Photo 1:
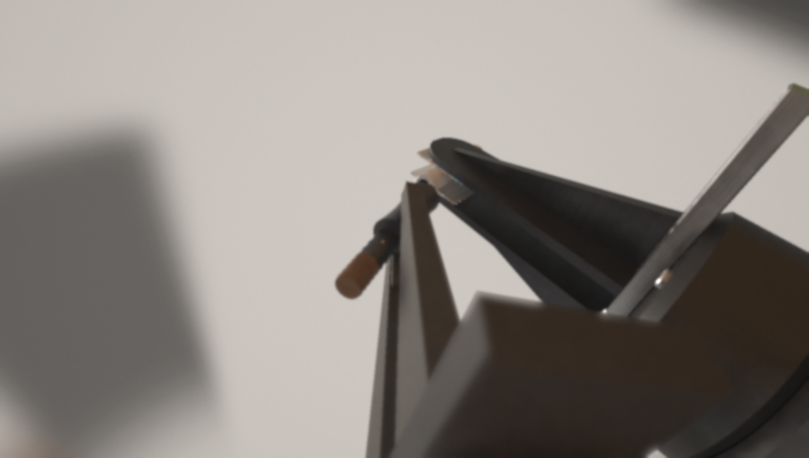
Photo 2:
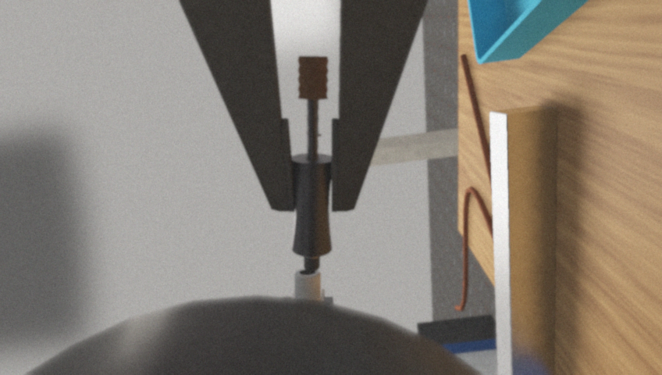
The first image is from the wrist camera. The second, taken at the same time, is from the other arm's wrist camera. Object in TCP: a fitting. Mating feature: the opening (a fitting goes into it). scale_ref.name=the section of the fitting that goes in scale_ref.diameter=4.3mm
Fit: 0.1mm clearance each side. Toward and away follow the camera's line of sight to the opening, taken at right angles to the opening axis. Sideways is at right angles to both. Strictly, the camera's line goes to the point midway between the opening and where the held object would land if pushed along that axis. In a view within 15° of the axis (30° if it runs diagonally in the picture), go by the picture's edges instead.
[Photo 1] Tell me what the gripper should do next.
Tilt the fitting's rear end 9 degrees toward the top of the picture and 8 degrees away from the viewer, pivoting on its leading end. Move the fitting 2 mm toward the top of the picture and 3 mm away from the viewer. Then guide it straight in.
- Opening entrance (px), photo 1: [423, 185]
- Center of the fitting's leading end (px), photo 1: [429, 189]
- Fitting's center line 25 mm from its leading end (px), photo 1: [398, 227]
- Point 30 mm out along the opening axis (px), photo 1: [365, 220]
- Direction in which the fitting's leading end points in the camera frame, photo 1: [0.39, -0.48, 0.78]
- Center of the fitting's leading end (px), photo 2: [311, 267]
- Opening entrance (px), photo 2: [307, 272]
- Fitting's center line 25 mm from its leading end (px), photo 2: [312, 176]
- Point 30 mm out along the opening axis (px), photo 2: [306, 163]
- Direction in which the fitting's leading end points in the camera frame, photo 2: [-0.02, 0.95, 0.31]
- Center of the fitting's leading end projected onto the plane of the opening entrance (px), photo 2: [311, 276]
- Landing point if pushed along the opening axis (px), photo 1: [433, 187]
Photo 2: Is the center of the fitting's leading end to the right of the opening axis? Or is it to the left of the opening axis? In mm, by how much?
Right, 1 mm
